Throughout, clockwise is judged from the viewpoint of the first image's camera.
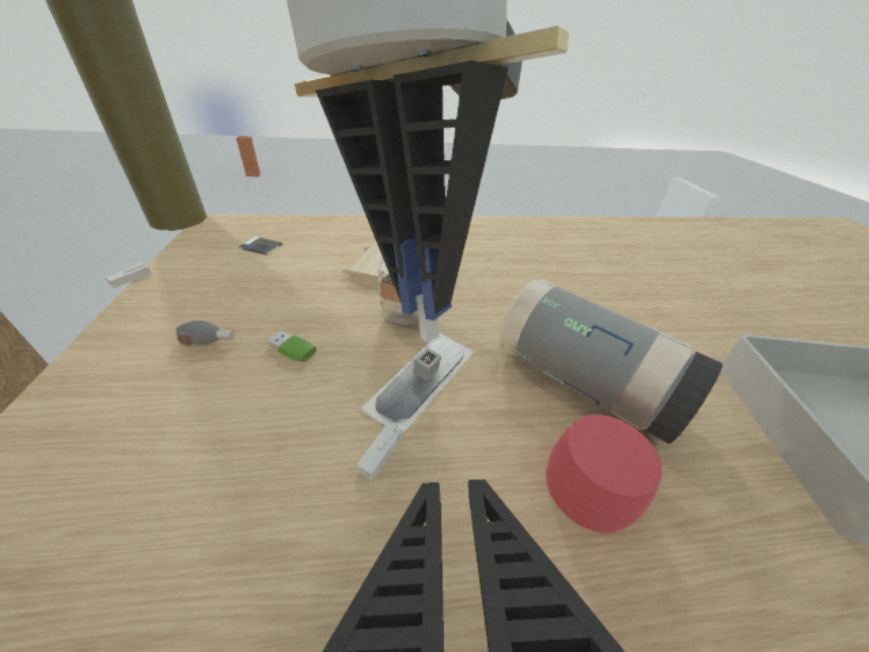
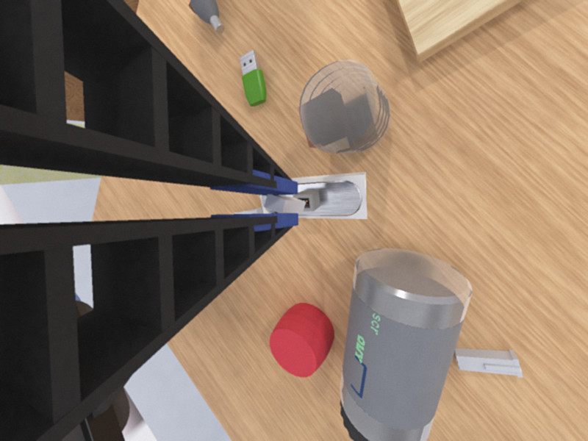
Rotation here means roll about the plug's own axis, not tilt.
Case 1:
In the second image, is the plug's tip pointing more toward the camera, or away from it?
away
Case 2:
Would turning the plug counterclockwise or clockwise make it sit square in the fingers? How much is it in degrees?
counterclockwise, 20 degrees
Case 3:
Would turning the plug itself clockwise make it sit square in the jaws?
no
